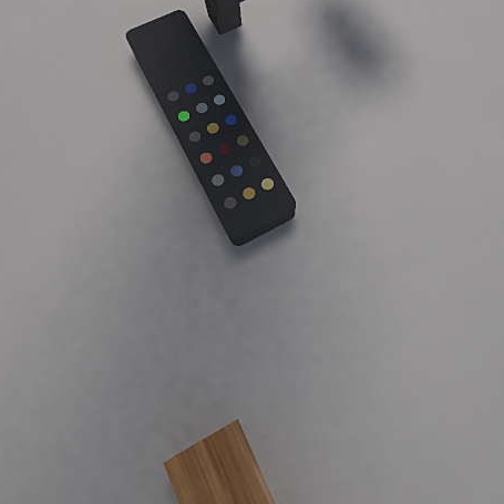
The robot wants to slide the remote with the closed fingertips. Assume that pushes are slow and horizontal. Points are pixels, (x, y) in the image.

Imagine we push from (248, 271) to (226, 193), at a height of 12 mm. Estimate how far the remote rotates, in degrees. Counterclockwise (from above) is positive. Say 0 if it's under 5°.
0
